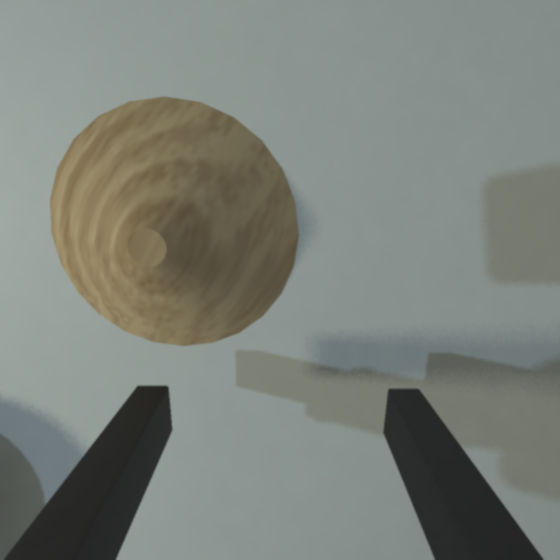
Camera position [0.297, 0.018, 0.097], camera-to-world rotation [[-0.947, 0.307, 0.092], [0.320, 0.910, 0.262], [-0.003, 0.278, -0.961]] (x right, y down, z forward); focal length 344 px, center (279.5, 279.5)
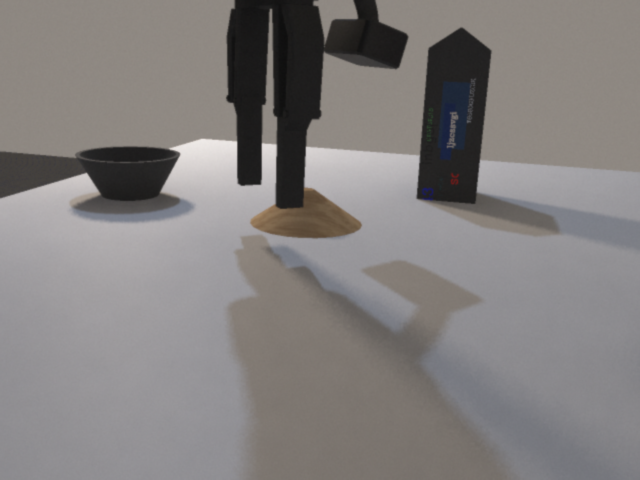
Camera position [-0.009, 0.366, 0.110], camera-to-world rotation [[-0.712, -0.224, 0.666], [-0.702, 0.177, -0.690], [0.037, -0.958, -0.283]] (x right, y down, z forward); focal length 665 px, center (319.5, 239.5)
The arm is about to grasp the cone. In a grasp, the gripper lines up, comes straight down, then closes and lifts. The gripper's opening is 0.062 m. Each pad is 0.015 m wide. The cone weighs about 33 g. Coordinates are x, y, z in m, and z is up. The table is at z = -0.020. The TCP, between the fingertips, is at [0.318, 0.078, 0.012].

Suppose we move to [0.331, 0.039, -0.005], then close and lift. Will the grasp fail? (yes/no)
yes

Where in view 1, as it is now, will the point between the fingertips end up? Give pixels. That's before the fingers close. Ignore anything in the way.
[200, 284]

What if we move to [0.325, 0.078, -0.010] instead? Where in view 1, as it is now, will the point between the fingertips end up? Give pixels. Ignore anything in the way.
[259, 375]

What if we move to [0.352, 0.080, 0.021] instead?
[163, 468]

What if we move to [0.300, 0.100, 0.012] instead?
[360, 453]

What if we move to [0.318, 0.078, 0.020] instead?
[277, 429]

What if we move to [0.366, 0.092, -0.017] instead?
[174, 424]

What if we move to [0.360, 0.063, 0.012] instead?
[124, 407]
